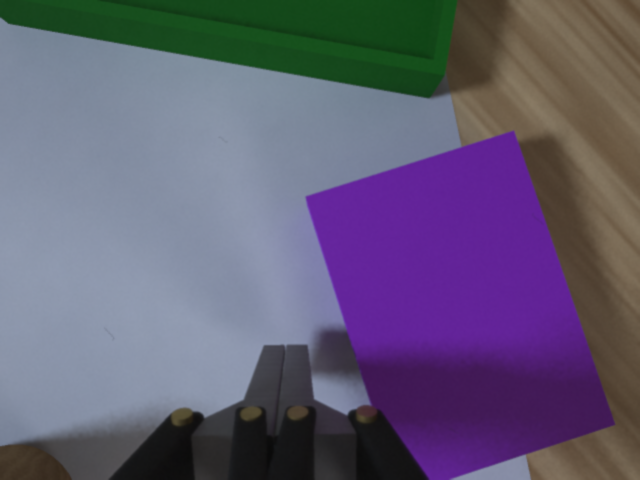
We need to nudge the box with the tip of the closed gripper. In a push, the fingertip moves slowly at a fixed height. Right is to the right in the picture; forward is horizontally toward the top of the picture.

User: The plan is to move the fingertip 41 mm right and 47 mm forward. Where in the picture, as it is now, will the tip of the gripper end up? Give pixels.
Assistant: [421, 209]

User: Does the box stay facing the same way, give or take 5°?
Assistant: No

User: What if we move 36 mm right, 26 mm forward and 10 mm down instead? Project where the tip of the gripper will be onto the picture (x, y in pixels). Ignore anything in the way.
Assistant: [401, 279]

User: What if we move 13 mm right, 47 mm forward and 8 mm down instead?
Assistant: [328, 214]
